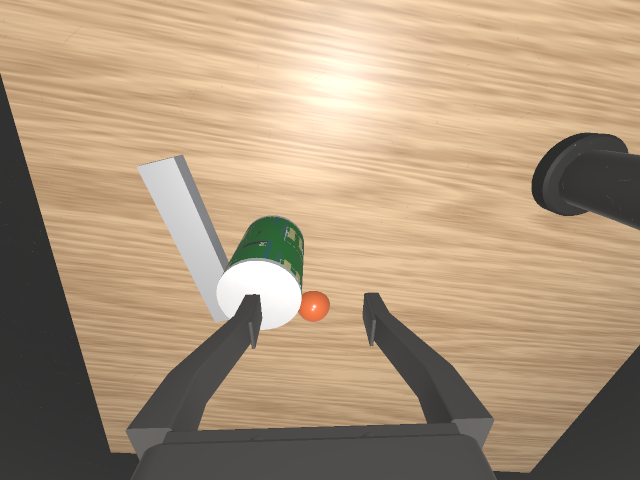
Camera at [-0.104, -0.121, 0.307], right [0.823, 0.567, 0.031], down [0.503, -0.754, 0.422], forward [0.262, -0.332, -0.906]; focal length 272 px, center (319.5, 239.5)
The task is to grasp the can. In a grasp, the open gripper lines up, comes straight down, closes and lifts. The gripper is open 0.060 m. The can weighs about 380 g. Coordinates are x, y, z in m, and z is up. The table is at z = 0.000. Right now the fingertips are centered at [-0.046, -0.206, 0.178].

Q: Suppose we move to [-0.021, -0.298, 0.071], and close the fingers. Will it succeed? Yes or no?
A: No
